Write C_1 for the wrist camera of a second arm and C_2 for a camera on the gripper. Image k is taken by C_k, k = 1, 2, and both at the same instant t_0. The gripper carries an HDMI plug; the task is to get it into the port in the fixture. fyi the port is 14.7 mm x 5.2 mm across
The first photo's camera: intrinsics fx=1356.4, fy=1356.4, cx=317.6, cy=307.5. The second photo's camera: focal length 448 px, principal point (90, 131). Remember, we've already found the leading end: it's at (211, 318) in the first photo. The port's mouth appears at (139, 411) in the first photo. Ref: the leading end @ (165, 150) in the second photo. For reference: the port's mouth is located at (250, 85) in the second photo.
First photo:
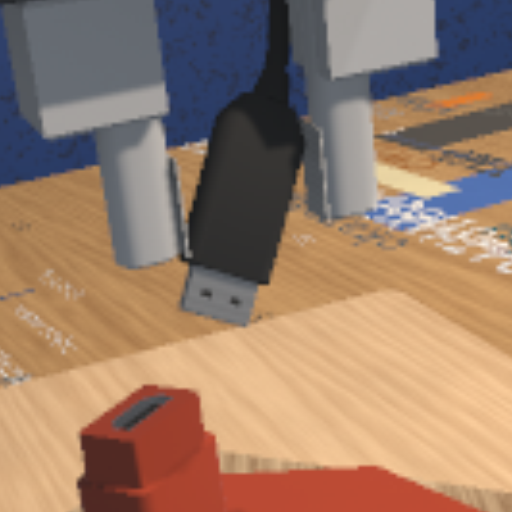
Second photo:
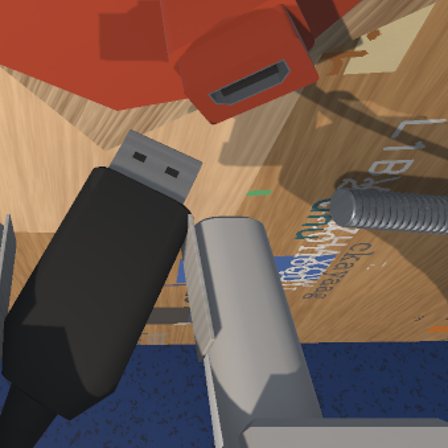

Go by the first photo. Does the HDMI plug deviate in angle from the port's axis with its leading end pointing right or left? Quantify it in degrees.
24° left
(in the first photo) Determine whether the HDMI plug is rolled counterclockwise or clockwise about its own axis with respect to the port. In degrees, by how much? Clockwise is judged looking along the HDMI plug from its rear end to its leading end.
38° clockwise
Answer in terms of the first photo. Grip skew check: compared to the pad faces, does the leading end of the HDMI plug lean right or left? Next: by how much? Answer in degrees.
29° left
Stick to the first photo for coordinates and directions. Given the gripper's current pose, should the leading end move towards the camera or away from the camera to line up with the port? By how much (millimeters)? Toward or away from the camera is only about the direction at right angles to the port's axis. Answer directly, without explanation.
7 mm towards
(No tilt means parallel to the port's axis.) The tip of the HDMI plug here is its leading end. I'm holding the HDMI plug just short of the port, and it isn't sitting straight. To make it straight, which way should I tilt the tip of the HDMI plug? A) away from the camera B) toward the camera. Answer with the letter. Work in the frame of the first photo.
A
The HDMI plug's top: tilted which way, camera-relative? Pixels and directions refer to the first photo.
Away from the camera.
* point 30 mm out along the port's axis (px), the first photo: (115, 264)
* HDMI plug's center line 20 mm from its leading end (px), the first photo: (237, 219)
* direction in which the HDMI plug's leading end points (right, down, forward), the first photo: [-0.25, 0.97, -0.05]
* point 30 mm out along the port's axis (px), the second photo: (292, 224)
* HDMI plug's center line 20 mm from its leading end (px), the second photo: (113, 248)
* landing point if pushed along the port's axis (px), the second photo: (158, 94)
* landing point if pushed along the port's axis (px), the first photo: (220, 383)
